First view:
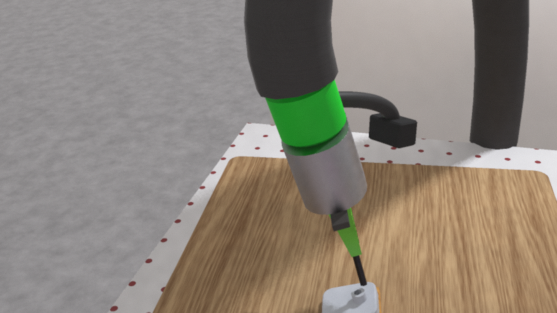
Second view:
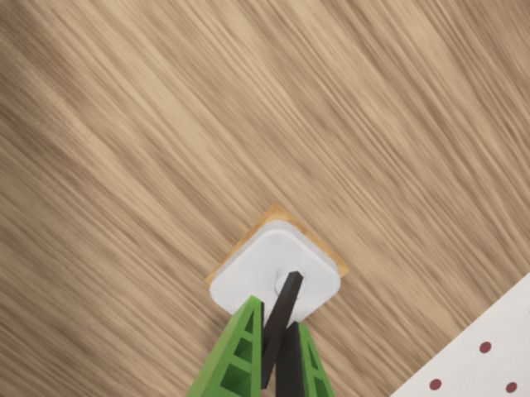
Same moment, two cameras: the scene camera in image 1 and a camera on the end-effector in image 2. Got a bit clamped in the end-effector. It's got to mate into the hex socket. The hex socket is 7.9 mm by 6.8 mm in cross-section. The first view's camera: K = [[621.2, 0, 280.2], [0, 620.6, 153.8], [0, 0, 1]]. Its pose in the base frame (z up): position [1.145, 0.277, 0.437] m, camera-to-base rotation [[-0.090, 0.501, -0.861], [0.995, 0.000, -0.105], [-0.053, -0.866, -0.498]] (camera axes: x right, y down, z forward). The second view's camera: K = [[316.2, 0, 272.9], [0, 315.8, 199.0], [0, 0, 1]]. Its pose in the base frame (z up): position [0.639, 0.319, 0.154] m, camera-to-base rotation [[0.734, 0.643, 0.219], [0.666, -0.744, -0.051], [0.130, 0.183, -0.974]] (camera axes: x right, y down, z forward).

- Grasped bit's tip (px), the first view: (364, 284)
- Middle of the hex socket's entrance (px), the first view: (357, 292)
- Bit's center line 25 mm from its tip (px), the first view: (357, 260)
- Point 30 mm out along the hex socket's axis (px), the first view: (349, 268)
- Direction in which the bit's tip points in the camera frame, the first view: [0.28, 0.94, 0.22]
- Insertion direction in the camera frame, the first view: [0.31, 0.84, 0.45]
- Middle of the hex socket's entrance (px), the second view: (290, 287)
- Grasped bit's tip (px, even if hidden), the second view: (295, 277)
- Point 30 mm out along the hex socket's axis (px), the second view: (291, 342)
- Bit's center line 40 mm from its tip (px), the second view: (272, 336)
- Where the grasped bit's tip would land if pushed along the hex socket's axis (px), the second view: (295, 272)
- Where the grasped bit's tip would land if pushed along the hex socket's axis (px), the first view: (365, 287)
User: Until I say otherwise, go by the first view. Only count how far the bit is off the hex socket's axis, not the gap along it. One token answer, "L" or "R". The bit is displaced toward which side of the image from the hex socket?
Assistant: R
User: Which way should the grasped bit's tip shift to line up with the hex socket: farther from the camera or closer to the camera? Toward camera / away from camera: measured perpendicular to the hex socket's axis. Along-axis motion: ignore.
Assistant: Closer
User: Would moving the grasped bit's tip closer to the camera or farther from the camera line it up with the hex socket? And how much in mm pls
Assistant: Closer, 3 mm
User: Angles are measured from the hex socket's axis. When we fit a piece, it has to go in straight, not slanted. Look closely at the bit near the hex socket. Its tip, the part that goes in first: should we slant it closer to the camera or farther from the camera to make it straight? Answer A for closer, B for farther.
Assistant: B
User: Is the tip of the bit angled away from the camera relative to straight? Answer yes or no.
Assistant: no
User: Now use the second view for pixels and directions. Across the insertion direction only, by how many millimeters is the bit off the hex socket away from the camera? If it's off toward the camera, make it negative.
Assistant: -8 mm
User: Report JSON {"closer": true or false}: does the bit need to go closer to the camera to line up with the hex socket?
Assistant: {"closer": false}
